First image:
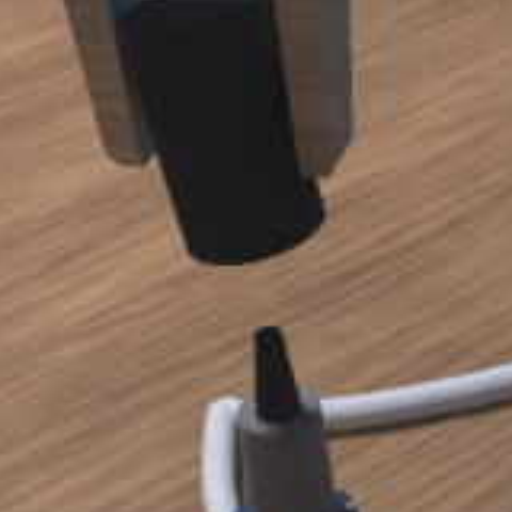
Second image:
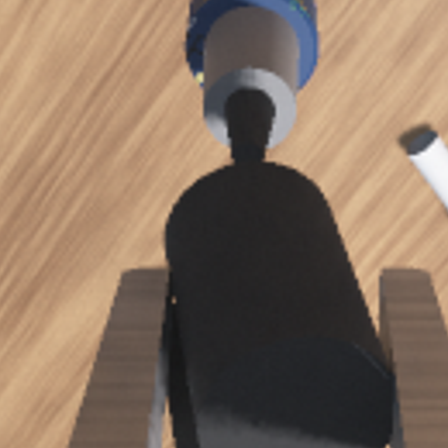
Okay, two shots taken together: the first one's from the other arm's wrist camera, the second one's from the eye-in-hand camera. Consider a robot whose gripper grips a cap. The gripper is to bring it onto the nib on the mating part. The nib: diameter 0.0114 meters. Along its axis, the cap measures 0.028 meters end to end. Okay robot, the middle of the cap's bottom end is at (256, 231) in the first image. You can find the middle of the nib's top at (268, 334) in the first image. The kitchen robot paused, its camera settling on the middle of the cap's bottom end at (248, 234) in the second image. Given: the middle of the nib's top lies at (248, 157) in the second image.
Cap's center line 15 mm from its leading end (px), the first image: (221, 113)
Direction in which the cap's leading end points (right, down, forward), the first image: [0.27, 0.88, 0.39]
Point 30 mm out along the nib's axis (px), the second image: (242, 318)
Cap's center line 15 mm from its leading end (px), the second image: (273, 324)
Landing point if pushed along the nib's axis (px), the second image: (250, 170)
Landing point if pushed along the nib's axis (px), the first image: (270, 326)
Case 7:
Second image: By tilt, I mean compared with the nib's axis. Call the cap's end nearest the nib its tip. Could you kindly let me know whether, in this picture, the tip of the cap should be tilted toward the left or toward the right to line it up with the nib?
The tip should be tilted toward the right.
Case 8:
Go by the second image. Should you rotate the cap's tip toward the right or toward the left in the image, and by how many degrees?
Toward the right, 9°
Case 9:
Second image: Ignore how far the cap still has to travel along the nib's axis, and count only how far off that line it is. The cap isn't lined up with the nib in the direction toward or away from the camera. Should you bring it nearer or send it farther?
Nearer
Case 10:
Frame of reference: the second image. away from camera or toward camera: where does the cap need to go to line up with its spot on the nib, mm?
toward camera, 1.6 mm
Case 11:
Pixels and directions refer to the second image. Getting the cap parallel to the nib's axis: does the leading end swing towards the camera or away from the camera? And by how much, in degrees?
1° away
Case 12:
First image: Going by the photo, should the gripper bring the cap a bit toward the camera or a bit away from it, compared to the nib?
A bit toward the camera, 1.5 mm.
